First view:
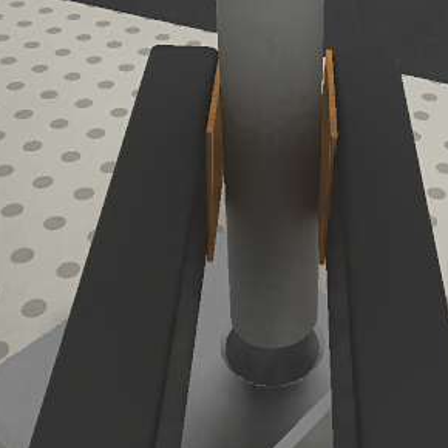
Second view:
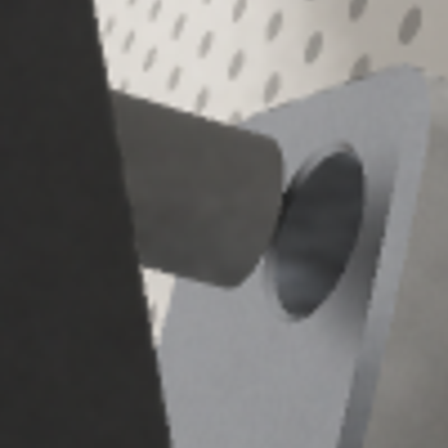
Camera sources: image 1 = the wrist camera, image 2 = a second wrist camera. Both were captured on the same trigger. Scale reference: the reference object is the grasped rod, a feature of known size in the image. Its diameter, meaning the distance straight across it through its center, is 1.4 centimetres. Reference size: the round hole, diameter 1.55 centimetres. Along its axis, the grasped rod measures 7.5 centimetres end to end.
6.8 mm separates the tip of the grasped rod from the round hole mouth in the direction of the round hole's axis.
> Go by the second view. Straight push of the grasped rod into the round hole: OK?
Not yet. Swing the grasped rod's rear end 2.5° toward the top of the picture, pivoting on its tip. Then slide it straight in.
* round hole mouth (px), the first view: (272, 342)
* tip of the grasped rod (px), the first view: (274, 313)
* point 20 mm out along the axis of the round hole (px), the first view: (277, 248)
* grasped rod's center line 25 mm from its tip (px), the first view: (272, 187)
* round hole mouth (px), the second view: (311, 231)
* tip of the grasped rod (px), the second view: (246, 212)
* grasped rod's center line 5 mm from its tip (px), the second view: (194, 197)
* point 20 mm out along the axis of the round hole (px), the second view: (111, 165)
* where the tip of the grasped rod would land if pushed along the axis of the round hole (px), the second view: (311, 233)
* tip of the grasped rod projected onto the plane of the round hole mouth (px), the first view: (272, 343)
